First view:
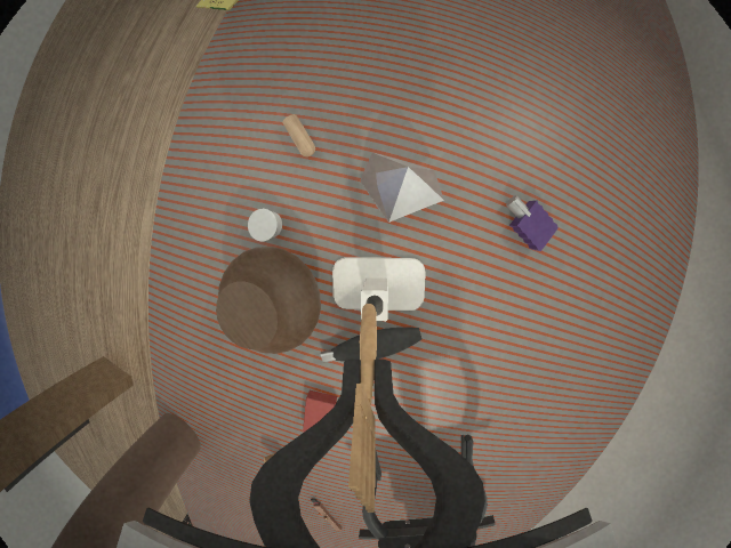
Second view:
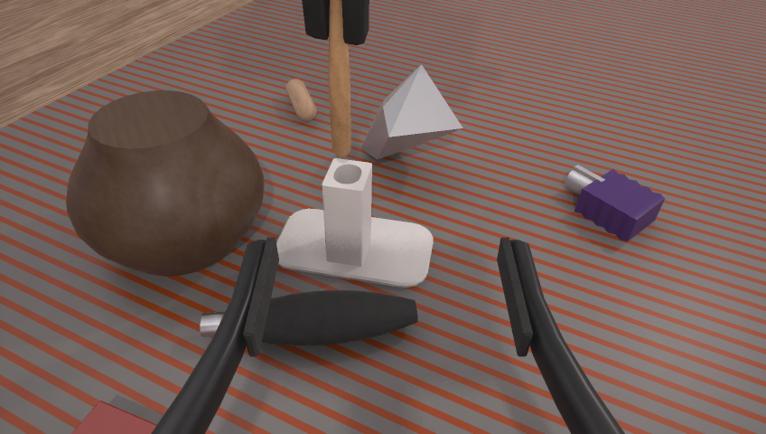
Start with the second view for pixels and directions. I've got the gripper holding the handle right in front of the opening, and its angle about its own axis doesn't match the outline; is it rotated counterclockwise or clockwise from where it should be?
It's rotated 14° counterclockwise from where it should be.

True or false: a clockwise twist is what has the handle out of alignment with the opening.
False

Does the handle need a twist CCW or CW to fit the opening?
It needs a 14° twist CW.

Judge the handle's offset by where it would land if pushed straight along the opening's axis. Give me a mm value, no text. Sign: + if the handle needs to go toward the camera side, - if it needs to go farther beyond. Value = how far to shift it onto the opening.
1.8

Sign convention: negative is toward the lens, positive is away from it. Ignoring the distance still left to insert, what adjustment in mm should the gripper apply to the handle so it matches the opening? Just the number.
-1.8

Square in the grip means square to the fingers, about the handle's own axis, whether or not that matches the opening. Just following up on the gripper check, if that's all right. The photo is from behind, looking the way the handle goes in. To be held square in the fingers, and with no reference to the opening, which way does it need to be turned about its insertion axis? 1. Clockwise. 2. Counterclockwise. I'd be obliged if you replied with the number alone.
1

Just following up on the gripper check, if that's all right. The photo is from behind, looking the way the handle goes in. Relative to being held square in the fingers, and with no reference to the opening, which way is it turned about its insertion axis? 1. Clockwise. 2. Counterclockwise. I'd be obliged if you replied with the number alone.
2

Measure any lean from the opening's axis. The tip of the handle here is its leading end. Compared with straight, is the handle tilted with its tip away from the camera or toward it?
It's tilted with its tip away from the camera.

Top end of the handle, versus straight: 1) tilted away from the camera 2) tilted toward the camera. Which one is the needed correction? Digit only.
1

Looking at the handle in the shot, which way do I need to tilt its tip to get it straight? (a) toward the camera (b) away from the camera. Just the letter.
a

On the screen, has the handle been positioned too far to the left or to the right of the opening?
It has been positioned too far to the left.

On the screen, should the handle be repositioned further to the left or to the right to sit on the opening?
It should be repositioned further to the right.
